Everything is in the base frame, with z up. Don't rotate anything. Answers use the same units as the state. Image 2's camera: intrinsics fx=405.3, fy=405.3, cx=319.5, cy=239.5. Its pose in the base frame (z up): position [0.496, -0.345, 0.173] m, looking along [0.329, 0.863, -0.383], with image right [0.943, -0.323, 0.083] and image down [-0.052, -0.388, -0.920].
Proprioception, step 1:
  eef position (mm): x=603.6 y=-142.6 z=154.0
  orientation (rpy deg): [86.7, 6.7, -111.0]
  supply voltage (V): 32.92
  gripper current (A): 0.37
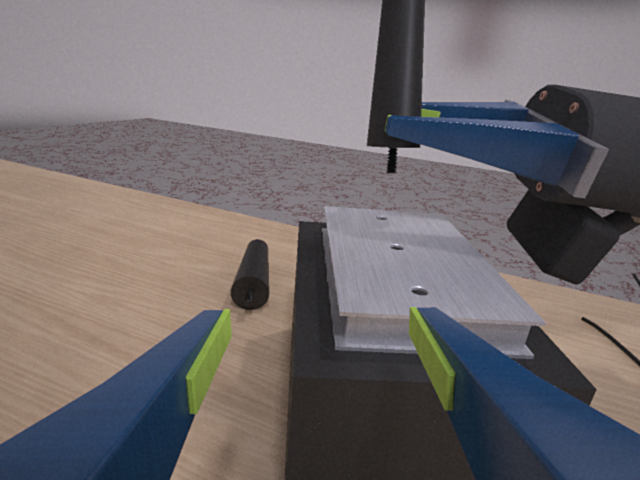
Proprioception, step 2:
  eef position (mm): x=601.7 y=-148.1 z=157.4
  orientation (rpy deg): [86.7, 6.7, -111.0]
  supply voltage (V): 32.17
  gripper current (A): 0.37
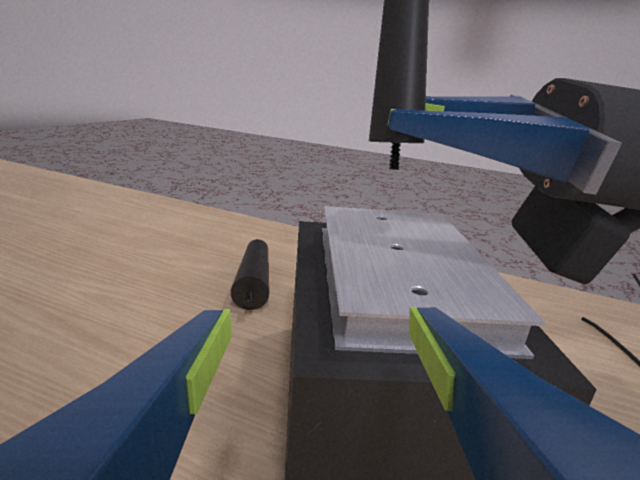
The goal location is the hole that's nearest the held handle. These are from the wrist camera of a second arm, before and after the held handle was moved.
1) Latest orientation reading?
[86.7, 6.7, -111.0]
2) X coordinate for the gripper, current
601.7 mm
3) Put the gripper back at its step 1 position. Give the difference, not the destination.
x=1.9 y=5.5 z=-3.4
